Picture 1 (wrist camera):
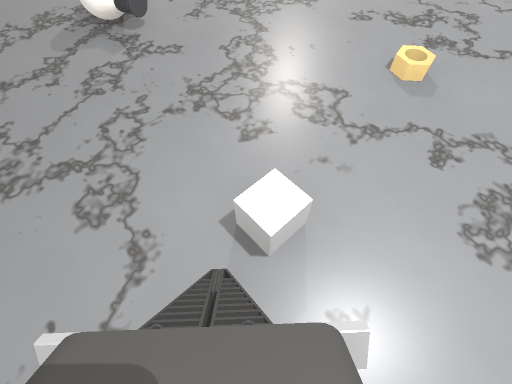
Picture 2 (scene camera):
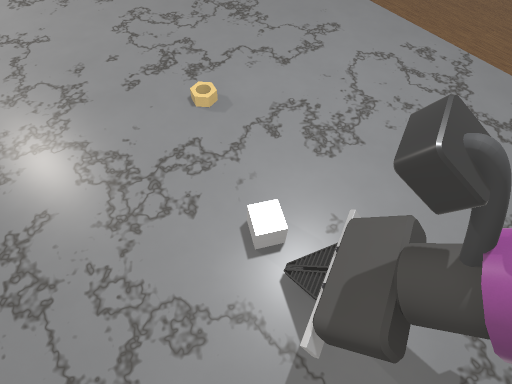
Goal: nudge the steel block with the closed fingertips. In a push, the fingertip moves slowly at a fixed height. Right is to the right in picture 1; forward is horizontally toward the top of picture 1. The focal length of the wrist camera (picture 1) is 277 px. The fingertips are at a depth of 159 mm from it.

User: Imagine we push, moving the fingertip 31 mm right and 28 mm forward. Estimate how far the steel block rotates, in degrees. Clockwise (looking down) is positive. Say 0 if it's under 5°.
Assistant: -22

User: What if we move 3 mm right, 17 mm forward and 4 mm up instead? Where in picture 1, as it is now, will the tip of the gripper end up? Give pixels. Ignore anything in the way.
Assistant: (226, 248)

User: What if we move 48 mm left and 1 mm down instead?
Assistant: (137, 279)
